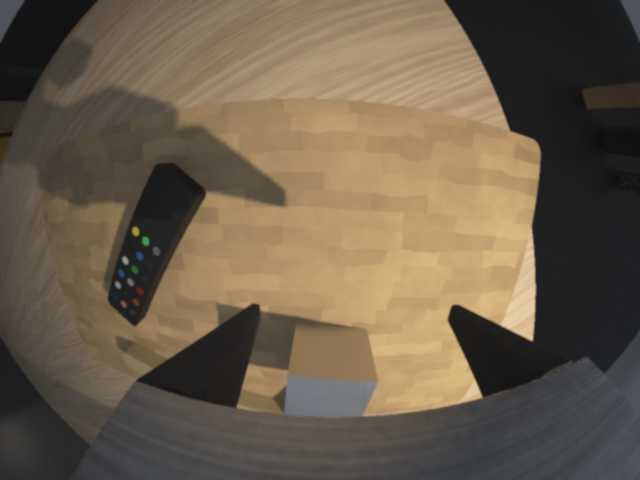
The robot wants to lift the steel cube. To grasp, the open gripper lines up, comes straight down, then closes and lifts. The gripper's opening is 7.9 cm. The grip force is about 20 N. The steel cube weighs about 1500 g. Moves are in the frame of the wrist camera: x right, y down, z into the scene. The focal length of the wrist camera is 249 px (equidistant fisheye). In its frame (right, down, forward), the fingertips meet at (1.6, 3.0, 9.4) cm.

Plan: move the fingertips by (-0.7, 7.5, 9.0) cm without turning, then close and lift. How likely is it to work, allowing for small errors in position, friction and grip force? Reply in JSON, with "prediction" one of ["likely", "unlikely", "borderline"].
{"prediction": "likely"}

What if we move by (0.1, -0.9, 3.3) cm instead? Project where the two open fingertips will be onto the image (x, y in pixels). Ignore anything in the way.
(277, 278) and (423, 280)

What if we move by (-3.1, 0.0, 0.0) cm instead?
(193, 307) and (382, 318)

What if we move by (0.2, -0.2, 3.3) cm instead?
(278, 291) and (423, 293)

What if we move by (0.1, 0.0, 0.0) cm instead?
(262, 312) and (451, 312)

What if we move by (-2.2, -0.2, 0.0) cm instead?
(211, 303) and (403, 311)

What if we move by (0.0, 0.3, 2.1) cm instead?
(271, 306) and (429, 307)

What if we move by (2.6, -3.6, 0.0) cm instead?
(324, 221) and (497, 229)

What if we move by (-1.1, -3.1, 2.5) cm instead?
(249, 236) and (408, 240)
